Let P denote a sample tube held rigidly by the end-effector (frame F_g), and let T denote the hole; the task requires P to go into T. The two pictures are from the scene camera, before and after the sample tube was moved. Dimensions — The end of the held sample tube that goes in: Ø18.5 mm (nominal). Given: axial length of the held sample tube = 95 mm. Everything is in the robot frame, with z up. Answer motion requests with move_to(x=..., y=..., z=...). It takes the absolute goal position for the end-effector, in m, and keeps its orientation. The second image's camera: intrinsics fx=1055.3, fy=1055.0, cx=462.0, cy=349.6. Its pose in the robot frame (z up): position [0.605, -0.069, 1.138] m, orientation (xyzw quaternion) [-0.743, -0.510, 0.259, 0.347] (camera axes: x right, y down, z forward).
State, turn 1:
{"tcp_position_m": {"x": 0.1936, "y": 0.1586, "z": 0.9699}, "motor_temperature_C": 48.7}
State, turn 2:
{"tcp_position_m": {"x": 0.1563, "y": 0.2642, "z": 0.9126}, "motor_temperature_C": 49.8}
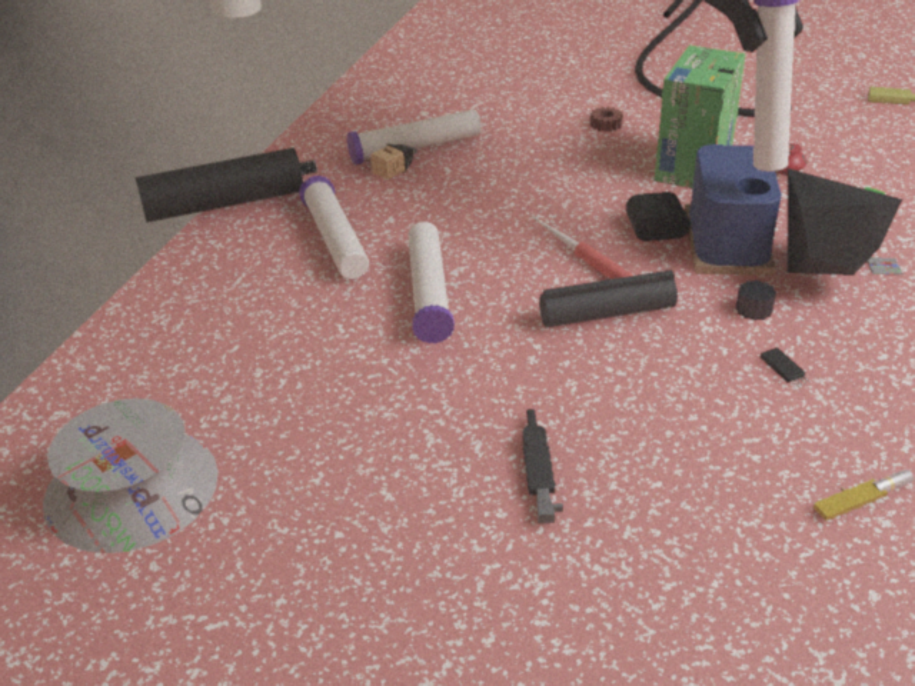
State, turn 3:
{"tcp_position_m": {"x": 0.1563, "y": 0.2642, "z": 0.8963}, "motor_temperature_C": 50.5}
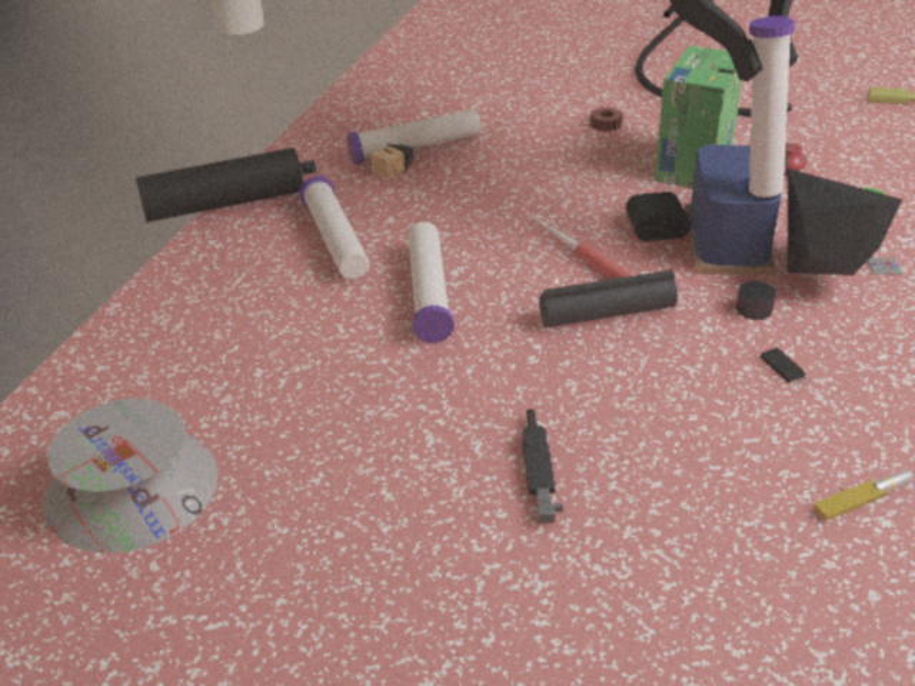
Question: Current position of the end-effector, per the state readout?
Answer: {"x": 0.1563, "y": 0.2642, "z": 0.8963}

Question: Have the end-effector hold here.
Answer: move_to(x=0.1563, y=0.2642, z=0.8963)
